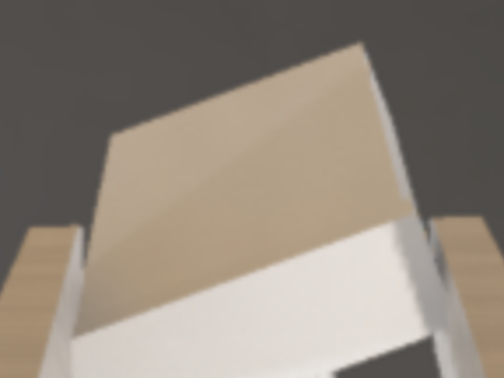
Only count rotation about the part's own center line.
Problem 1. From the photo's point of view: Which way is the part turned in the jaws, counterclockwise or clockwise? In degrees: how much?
counterclockwise, 19°
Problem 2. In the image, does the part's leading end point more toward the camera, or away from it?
away
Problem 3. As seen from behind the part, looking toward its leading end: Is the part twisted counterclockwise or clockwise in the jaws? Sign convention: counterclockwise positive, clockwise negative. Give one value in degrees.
19
